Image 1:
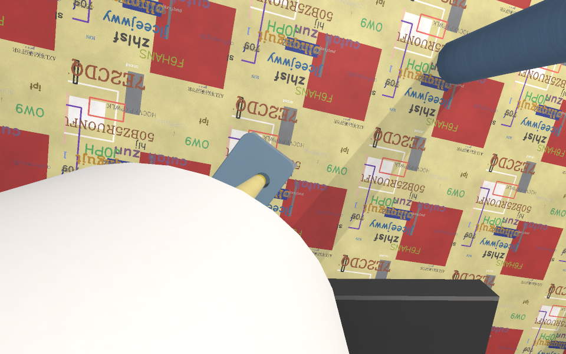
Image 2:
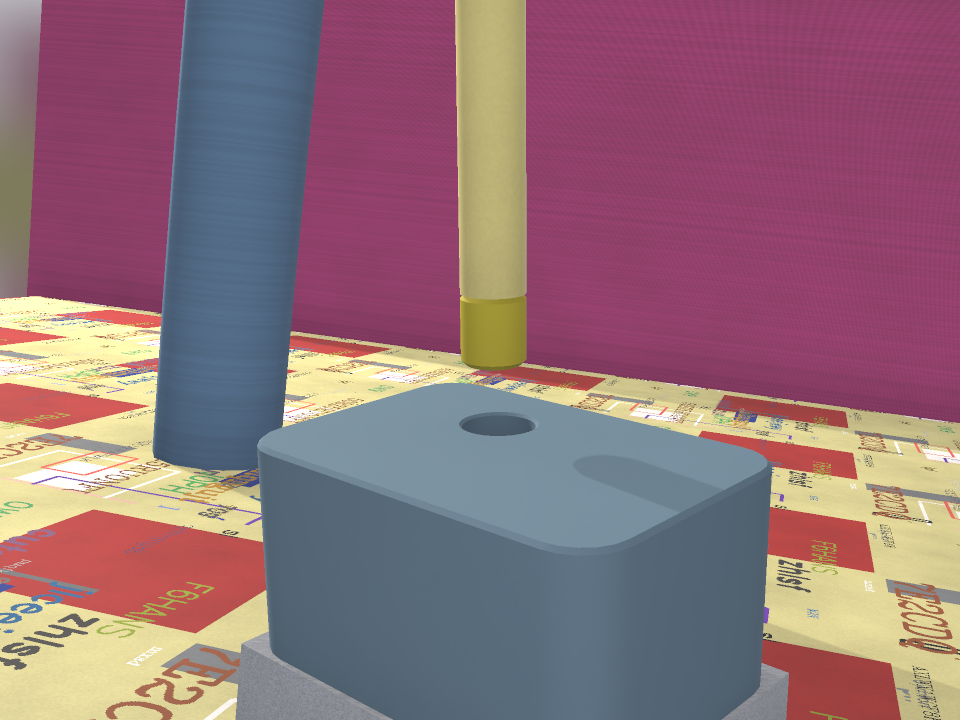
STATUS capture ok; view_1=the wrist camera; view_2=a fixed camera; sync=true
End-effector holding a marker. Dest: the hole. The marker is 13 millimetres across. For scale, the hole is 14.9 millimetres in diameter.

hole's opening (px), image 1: [261, 180]
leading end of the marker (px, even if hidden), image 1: [258, 181]
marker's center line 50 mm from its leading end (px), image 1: [251, 187]
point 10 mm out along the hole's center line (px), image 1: [260, 181]
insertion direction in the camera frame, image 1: [0.01, -0.08, 1.00]
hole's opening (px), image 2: [498, 423]
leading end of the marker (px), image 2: [493, 363]
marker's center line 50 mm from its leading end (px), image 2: [491, 104]
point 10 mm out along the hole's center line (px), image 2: [498, 375]
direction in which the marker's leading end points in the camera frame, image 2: [0.01, 0.97, 0.25]
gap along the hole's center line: 1.29 cm
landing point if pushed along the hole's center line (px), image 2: [494, 425]
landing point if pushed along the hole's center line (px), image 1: [260, 179]
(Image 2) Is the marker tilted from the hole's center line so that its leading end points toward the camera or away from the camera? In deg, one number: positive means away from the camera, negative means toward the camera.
0
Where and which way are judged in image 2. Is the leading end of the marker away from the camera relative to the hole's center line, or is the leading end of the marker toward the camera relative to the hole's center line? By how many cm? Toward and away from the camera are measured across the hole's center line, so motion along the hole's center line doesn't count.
toward, 0.13 cm
